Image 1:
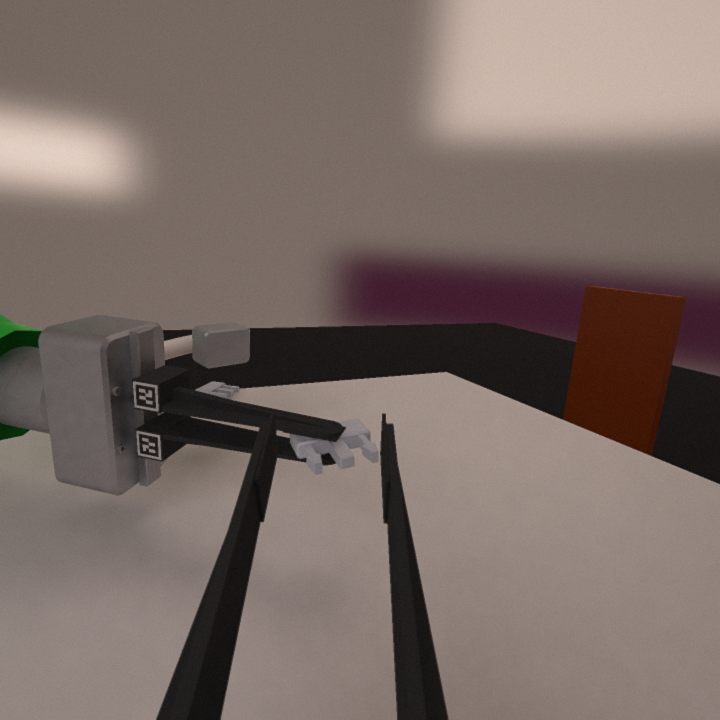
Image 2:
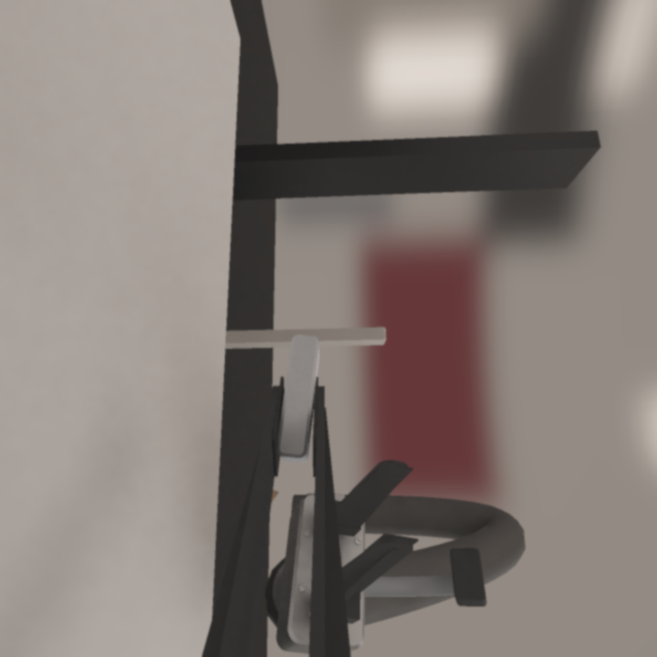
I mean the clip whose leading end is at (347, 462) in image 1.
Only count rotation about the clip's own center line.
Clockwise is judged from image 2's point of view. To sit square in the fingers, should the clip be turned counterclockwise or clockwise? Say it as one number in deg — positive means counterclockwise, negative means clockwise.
5
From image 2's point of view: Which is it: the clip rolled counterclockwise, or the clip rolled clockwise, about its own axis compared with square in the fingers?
Clockwise
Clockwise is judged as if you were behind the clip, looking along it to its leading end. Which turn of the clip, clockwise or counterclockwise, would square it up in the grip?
Counterclockwise
